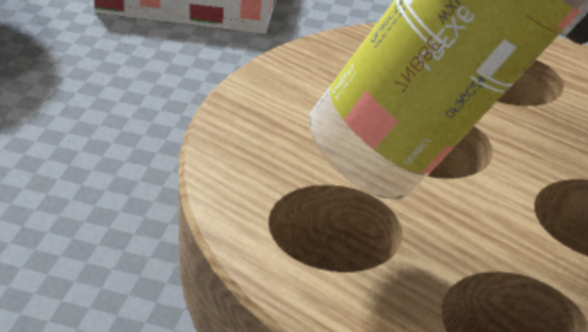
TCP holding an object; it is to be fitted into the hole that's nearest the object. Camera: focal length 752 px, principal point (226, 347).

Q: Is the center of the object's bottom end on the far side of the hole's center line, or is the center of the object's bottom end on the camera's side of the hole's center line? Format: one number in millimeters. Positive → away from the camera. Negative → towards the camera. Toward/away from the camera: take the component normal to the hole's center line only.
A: -6
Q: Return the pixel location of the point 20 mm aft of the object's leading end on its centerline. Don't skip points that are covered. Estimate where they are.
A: (406, 98)
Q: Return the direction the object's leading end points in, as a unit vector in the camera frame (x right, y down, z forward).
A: [-0.51, 0.59, 0.63]
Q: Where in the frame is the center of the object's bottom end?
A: (356, 157)
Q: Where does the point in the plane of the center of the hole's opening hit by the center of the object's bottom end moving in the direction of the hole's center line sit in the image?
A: (339, 239)
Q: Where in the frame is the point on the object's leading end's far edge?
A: (358, 132)
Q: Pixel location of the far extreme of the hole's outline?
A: (343, 186)
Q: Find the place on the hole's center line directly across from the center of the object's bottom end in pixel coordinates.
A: (351, 144)
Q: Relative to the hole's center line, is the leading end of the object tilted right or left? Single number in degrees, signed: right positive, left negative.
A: -27
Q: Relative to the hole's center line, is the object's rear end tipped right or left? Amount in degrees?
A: 27 degrees right
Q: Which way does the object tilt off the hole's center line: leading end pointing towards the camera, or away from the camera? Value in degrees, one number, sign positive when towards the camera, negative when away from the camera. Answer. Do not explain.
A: 9
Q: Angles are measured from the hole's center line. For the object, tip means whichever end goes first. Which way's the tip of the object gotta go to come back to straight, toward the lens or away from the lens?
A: Away
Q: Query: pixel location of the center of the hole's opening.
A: (335, 226)
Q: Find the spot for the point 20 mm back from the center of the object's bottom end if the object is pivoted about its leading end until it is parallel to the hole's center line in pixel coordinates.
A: (370, 90)
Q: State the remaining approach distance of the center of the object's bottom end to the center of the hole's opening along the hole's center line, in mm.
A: 29 mm
